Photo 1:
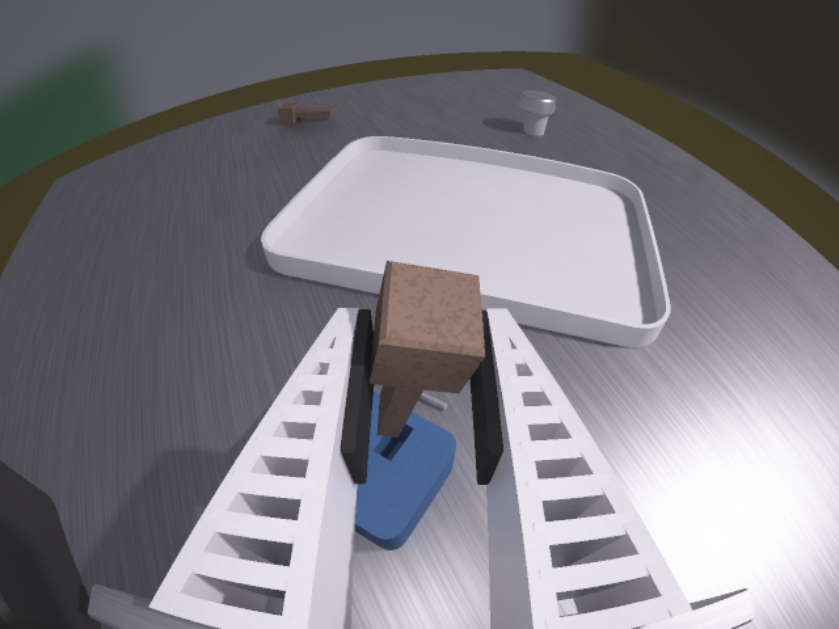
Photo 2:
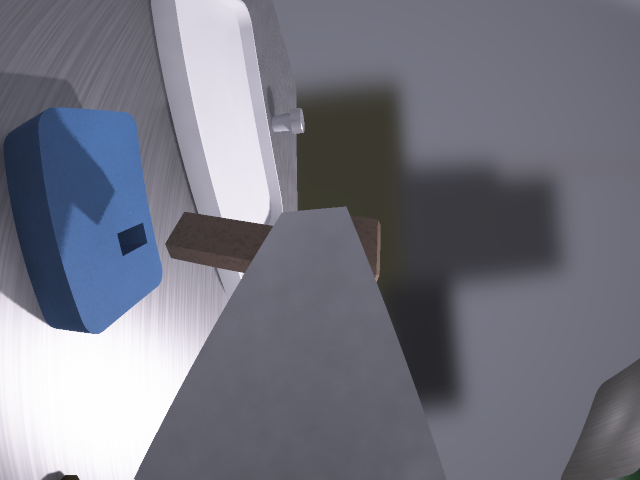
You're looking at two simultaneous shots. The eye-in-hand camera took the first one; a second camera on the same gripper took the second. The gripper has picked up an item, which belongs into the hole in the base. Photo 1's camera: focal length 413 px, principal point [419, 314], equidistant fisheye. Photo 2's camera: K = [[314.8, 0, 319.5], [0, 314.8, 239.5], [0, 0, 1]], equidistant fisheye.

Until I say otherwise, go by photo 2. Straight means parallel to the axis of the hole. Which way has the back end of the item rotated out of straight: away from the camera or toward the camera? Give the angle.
Away from the camera, 3°
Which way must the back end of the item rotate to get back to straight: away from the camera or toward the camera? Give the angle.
Toward the camera, 3°
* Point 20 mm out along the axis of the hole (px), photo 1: [389, 410]
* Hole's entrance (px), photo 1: [393, 439]
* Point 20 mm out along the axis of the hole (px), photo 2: [183, 233]
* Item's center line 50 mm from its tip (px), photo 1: [425, 325]
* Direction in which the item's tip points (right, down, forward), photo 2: [-0.99, -0.16, 0.03]
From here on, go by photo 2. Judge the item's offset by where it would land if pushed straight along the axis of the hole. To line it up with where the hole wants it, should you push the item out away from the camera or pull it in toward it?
Push out
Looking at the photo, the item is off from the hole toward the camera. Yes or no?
Yes
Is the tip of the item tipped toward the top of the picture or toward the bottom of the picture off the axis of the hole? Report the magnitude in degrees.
Up, 14°
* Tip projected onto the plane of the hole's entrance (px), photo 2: [131, 239]
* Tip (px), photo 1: [388, 415]
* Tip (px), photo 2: [176, 234]
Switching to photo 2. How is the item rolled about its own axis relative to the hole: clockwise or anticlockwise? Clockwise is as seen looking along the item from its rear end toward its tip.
Anticlockwise
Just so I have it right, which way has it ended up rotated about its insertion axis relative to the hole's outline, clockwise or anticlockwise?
Anticlockwise
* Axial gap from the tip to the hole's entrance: 18.1 mm
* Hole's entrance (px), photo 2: [133, 238]
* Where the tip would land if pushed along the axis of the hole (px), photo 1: [392, 441]
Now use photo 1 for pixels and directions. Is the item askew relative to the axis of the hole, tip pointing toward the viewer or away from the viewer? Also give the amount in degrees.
Away, 10°
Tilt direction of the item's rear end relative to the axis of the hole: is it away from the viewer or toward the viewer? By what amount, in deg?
Toward, 10°
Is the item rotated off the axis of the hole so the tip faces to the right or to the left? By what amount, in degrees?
Left, 11°
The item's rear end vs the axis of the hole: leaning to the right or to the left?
Right
